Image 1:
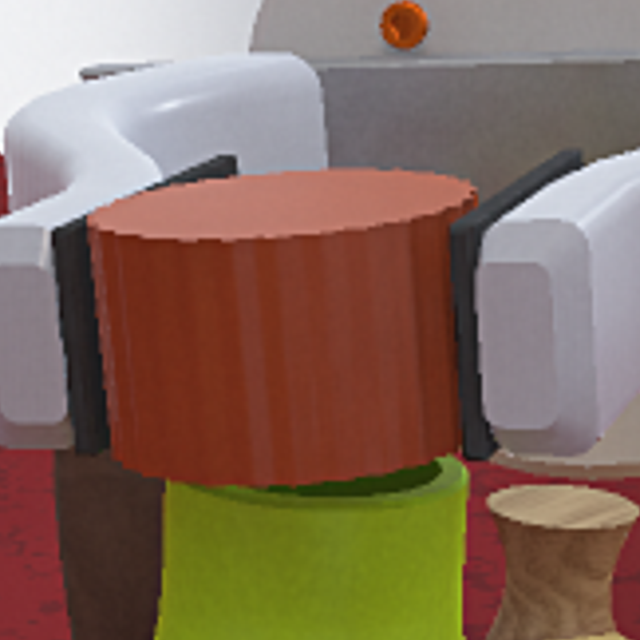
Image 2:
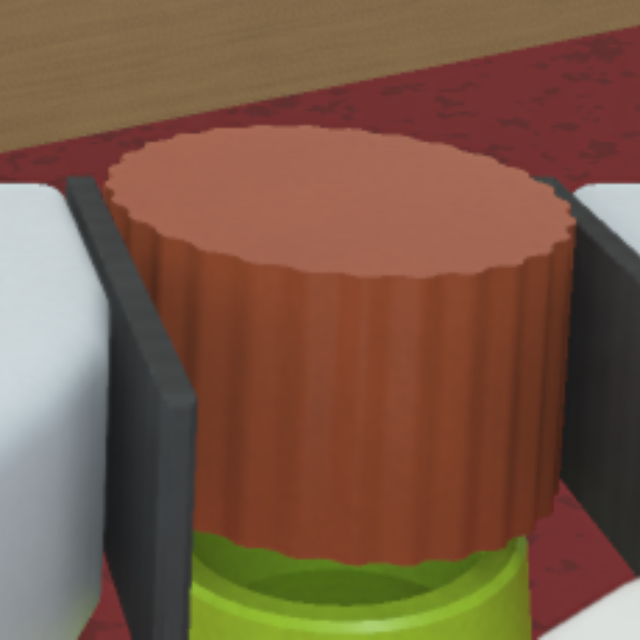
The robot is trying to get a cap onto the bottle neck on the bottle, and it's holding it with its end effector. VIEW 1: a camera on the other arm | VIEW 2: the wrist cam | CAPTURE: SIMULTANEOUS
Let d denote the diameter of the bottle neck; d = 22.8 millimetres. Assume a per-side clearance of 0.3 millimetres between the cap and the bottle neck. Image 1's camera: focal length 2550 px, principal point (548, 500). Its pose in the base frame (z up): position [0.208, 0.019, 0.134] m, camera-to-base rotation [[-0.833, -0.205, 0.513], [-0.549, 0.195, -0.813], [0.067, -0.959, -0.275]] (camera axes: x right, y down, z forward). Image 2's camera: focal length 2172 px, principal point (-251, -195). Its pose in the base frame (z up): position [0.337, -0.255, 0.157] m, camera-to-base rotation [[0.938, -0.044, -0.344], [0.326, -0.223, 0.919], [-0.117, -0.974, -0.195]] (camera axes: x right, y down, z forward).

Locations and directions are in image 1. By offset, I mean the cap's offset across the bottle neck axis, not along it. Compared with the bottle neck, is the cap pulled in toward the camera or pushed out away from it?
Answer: Pulled in

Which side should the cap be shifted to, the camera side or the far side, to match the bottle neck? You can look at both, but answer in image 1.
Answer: The far side, 2.7 mm.

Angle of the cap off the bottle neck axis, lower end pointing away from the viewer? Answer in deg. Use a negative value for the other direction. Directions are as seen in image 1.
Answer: 0

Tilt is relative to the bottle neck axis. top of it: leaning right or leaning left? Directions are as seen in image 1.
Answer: left

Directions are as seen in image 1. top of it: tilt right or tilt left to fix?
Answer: right
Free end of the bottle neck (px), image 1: (318, 462)
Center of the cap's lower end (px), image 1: (302, 433)
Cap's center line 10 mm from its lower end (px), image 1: (291, 300)
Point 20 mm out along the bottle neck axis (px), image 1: (329, 198)
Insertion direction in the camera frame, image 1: [-0.07, 0.96, 0.27]
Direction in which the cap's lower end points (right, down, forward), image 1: [0.06, 0.96, 0.28]
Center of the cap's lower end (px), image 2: (322, 454)
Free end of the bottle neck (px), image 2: (332, 520)
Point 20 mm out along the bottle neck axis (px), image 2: (310, 220)
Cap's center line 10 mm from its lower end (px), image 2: (329, 305)
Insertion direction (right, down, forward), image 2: [0.12, 0.97, 0.20]
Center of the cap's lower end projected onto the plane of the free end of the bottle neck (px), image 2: (325, 496)
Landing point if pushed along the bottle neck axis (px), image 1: (301, 471)
